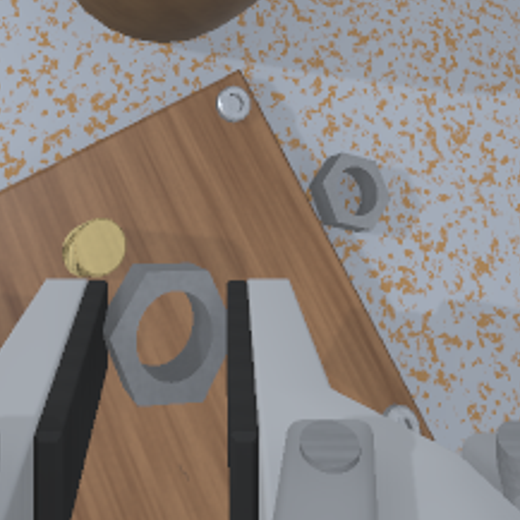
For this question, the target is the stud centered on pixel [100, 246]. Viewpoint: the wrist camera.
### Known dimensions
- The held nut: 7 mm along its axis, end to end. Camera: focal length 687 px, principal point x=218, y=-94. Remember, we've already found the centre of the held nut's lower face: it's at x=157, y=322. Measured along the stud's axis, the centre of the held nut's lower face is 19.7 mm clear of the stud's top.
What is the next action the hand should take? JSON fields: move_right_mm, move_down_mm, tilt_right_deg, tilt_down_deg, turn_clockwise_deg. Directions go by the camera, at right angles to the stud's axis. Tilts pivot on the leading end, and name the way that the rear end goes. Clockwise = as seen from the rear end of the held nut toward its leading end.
{"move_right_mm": -4.3, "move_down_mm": -8.9, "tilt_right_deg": -3, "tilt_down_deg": -8, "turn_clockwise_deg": 0}
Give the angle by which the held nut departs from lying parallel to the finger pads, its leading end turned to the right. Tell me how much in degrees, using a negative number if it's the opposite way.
-21
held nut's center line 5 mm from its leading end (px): x=170, y=332
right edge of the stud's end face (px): x=126, y=246
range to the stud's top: 11.5 cm
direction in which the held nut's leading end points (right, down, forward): [-0.36, 0.31, 0.88]
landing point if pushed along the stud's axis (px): x=125, y=315
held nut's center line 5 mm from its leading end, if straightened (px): x=168, y=324
